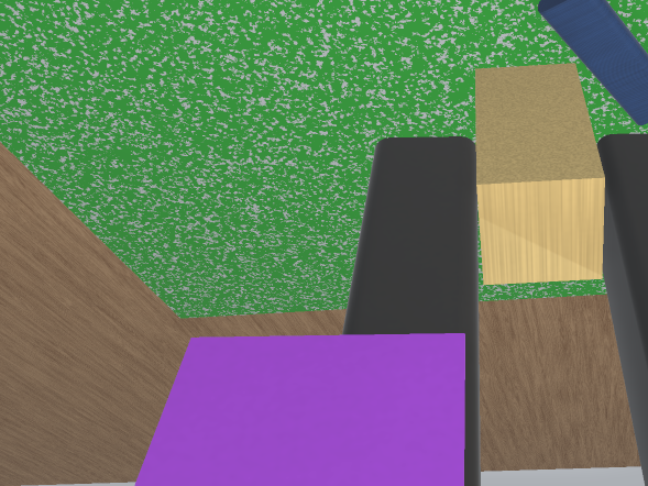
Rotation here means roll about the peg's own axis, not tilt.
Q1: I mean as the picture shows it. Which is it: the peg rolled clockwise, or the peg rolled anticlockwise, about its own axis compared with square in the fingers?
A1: Anticlockwise
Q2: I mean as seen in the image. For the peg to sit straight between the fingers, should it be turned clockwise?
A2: Yes
